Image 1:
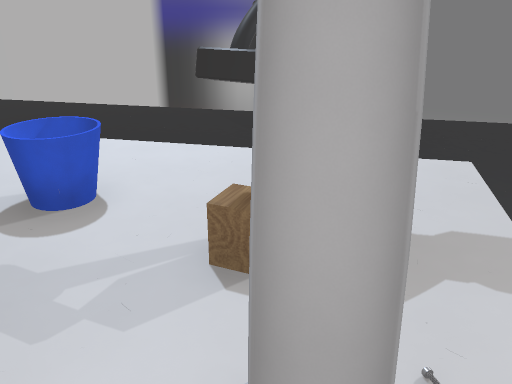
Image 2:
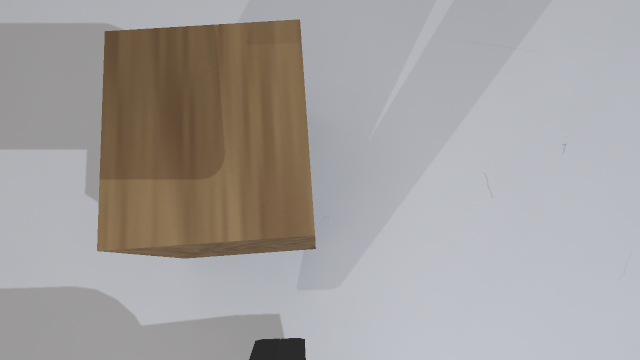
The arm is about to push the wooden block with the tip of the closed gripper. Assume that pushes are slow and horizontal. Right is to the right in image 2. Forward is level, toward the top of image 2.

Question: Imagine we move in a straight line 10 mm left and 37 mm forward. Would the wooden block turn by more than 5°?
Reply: No.
